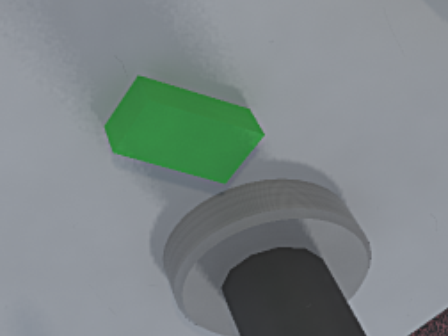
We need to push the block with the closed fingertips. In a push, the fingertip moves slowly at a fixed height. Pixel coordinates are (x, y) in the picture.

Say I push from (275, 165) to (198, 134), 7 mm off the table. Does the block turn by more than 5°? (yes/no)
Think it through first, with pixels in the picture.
In the picture, it goes mostly left.
The center of mass is at (182, 130).
The push's line passes through the center of mass.
Pushing left, through the center of mass, slides it with almost no turn.
Answer: no
